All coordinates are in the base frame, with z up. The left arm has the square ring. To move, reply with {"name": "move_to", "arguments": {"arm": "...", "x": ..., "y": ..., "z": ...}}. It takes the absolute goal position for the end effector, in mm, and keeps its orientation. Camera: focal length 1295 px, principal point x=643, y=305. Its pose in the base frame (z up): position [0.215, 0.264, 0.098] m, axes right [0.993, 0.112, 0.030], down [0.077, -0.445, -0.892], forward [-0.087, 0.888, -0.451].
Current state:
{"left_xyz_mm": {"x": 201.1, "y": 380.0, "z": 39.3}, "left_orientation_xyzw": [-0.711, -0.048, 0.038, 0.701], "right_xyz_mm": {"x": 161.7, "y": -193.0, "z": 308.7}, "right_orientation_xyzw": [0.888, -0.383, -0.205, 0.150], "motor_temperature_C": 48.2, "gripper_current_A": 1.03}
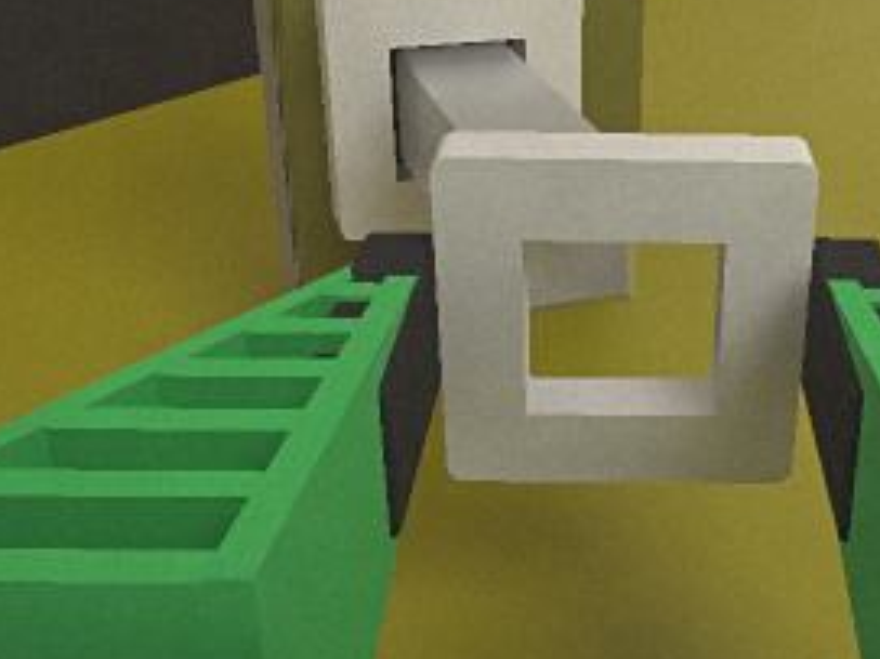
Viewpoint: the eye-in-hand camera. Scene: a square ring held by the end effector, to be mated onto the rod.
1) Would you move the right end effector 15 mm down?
{"name": "move_to", "arguments": {"arm": "right", "x": 161.7, "y": -193.0, "z": 293.7}}
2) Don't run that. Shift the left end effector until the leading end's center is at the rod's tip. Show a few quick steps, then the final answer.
Now at {"x": 201.1, "y": 380.0, "z": 39.3}
Move by {"x": -6.0, "y": 8.3, "z": 0.9}
x: 201.1 - 6.0 = 195.1
y: 380.0 + 8.3 = 388.3
z: 39.3 + 0.9 = 40.2
=> {"name": "move_to", "arguments": {"arm": "left", "x": 195.1, "y": 388.3, "z": 40.2}}
